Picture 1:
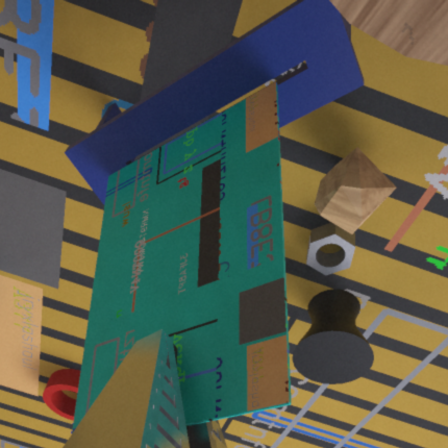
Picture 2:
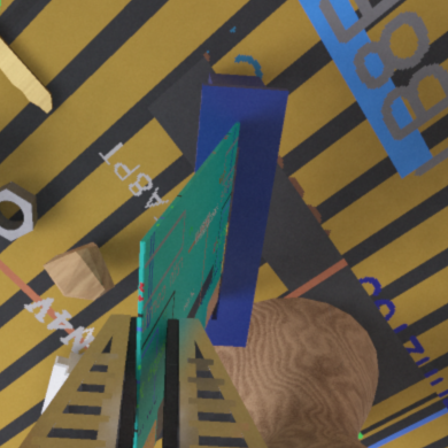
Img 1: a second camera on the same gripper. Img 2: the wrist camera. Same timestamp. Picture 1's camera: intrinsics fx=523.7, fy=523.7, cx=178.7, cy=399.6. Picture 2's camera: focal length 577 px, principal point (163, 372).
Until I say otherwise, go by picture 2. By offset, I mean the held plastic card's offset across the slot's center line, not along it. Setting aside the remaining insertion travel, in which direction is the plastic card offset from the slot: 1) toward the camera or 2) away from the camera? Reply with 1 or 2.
1
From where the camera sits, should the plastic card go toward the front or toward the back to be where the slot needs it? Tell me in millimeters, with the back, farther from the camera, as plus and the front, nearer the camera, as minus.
+7.0 mm
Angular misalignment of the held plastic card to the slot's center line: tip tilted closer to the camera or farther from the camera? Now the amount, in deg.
farther, 4 degrees
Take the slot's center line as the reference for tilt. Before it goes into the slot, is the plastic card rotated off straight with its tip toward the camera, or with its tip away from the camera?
It's rotated with its tip away from the camera.
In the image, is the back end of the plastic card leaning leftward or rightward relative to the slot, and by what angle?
Leftward, 14°
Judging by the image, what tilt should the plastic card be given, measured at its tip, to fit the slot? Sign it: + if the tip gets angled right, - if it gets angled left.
-14°
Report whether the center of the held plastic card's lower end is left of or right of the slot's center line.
right
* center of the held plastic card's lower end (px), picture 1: (184, 134)
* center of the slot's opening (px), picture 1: (207, 120)
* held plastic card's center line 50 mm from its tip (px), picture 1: (175, 285)
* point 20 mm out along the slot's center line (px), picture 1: (194, 159)
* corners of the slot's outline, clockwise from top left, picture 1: (126, 162), (303, 61), (306, 69), (130, 167)
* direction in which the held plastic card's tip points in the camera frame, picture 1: [0.05, -0.91, 0.41]
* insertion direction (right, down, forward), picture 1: [0.19, -0.79, 0.59]
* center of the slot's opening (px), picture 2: (224, 241)
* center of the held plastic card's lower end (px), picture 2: (226, 218)
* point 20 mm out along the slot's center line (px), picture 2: (229, 270)
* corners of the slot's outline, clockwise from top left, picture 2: (232, 148), (239, 149), (217, 318), (211, 318)
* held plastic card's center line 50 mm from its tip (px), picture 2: (185, 294)
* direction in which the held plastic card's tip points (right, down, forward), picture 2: [0.27, -0.55, 0.79]
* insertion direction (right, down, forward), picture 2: [0.02, -0.58, 0.81]
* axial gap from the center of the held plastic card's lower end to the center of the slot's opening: 0.3 mm
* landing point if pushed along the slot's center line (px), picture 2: (226, 218)
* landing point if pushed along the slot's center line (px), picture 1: (185, 133)
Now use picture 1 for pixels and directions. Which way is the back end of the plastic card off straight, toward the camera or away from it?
Away from the camera, by 9°.
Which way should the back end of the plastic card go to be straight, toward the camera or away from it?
Toward the camera, by 9°.
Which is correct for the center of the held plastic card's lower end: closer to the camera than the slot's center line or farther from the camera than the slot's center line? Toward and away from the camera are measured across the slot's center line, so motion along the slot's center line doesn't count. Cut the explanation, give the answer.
farther
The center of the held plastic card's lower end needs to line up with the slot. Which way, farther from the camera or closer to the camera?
closer
